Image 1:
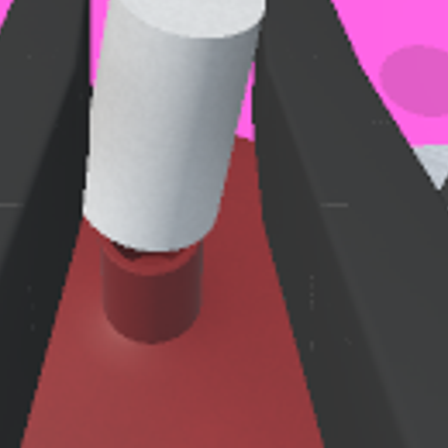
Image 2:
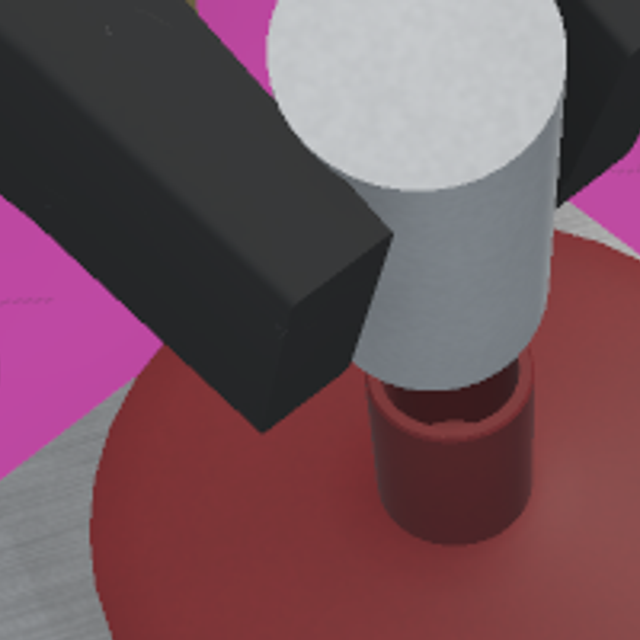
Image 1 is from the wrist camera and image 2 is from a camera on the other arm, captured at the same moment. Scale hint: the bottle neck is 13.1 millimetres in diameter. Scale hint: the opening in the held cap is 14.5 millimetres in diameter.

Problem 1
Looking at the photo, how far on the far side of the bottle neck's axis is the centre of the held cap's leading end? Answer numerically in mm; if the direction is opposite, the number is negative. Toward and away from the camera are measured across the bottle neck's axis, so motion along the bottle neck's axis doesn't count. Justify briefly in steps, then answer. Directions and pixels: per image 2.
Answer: Image 2: leading end at [431, 281], bottle neck at [449, 369]
Image 1: leading end at [147, 197], bottle neck at [150, 226]
Let g be the gap along the axis, d the offset away from image 2's camera, and s the offset to the right in image 2
s ≈ -1.0 mm
In image 2 it looks 6.3 mm out along the axis: 0.6 g + 0.8 d = 6.3
In image 1 it looks 3.1 mm out along the axis: 0.57 g - 0.61 d + 0.56 s = 3.1
Solving: g = 8.2 mm, d = 1.7 mm
Answer: +1.7
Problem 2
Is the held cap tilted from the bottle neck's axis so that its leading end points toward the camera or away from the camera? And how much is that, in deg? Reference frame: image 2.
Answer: Away, 14°
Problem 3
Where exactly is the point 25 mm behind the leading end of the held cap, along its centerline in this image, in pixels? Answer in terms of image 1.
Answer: [181, 27]
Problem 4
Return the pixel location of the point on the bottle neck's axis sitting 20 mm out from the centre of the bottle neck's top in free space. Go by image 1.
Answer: [149, 120]
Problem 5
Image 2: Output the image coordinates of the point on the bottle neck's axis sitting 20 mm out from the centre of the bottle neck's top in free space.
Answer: [440, 186]
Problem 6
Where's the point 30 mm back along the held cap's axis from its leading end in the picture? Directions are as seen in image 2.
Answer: [417, 52]
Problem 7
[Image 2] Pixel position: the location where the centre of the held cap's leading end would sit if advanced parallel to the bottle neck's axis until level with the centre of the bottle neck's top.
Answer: [435, 352]
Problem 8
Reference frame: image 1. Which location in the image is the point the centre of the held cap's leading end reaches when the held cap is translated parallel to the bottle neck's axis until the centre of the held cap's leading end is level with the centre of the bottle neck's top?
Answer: [147, 239]
